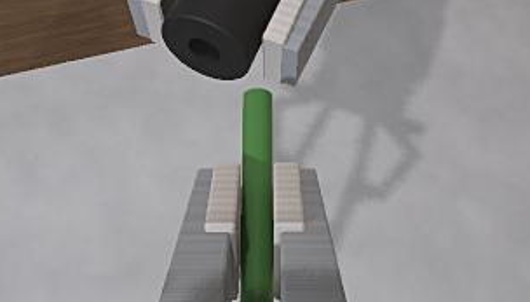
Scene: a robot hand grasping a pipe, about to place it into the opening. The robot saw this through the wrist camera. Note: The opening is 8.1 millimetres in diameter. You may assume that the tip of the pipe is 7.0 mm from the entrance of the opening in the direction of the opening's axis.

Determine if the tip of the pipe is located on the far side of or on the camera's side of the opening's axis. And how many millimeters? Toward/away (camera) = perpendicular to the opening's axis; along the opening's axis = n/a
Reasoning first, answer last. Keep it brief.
Tip at (257, 96), opening at (204, 50)
Gap along the axis ≈ 7.0 mm
Pushed straight in, it lands at (269, 70)
Its miss has a component of 12.3 px towards the camera
Scale that way ≈ 2.35 px/mm
Offset = 12.3 / 2.35 = 5.2 mm
So: Camera's side, 5.2 mm
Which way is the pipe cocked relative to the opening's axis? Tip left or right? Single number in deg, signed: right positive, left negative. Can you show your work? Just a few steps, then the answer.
Tip at (257, 96)
30 mm back along its center line: (257, 228)
If it were straight, that would be at (200, 218)
The difference has a component of 54.5 px right
At about 5.11 px/mm, that's 54.5 / 5.11 = 10.7 mm
Its back end leans asin(10.7 / 30) = 21° that way, so its tip points left
So: -21
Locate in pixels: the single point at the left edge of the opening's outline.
(188, 42)
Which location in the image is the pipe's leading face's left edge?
(243, 93)
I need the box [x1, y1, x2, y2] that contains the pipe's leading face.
[242, 88, 272, 103]
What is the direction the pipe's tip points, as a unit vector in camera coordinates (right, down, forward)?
[-0.01, -0.91, 0.42]
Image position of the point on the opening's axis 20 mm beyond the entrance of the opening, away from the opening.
(165, 123)
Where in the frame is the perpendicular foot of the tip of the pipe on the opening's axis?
(191, 74)
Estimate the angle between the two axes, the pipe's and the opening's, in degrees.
22 degrees
